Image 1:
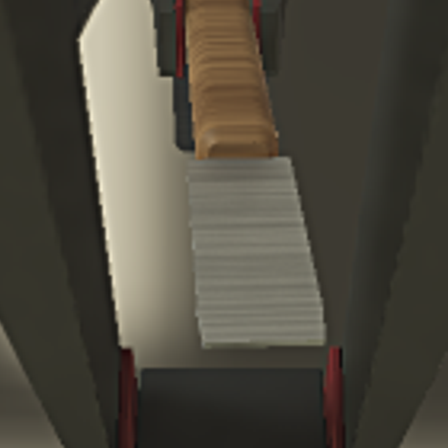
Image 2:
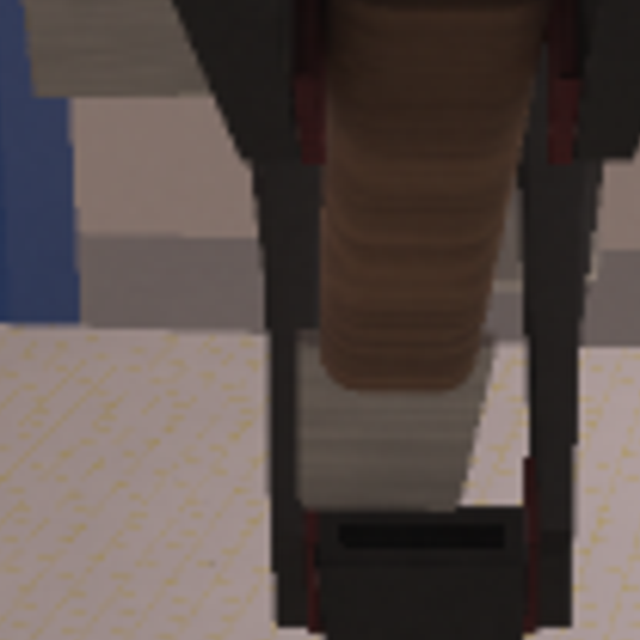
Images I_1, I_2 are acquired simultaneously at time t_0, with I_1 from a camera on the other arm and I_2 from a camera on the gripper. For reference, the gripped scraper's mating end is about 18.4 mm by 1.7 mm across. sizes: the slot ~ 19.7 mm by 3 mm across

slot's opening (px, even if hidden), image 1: [231, 387]
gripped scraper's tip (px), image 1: [264, 343]
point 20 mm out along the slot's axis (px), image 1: [231, 289]
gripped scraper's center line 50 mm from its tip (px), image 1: [243, 194]
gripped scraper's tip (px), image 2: [378, 506]
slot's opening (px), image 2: [421, 535]
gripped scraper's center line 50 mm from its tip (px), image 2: [393, 379]
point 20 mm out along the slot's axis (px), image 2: [419, 455]
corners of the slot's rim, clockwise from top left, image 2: [338, 524], [504, 524], [504, 547], [337, 547]
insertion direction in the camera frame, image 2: [0.03, 0.59, 0.81]
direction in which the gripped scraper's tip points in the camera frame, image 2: [-0.02, 0.39, 0.92]
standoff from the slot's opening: 9.9 mm
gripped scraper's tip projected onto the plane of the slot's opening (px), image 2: [380, 544]
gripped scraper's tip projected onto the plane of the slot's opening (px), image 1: [265, 393]
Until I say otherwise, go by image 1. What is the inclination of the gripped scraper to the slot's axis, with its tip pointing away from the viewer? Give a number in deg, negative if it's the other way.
-13
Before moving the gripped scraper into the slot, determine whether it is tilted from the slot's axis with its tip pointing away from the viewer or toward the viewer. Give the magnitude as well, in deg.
toward, 13 degrees
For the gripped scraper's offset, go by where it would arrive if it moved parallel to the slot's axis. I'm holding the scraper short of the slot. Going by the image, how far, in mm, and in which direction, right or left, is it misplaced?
4.7 mm, right
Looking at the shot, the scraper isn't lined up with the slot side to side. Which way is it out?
Right
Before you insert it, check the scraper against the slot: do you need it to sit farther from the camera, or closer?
Closer
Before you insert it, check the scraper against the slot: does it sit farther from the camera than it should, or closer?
Farther
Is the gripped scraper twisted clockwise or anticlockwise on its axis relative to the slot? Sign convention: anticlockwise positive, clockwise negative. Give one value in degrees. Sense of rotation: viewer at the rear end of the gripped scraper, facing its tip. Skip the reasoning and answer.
0
